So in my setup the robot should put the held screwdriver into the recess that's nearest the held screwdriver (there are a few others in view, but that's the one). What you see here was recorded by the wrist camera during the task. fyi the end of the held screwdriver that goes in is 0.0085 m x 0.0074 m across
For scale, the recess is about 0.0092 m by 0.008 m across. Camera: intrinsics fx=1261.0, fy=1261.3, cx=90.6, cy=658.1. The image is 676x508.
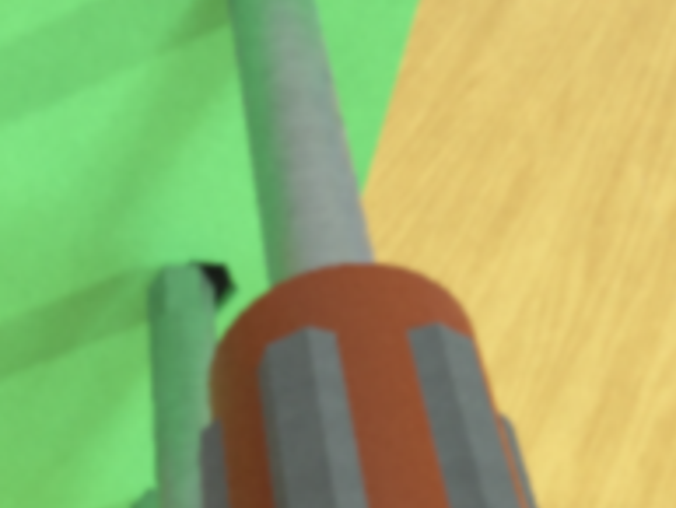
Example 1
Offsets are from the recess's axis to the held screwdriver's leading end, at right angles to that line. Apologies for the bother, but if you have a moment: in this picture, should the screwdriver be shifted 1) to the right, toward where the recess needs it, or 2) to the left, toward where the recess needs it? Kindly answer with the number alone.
1
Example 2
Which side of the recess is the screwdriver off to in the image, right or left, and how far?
Left, 2.9 mm
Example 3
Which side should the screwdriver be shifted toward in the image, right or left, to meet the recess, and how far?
Right, 2.9 mm
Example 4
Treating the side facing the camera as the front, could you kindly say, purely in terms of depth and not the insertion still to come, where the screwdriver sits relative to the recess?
In front of it
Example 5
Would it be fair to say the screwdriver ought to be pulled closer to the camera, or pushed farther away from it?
pushed
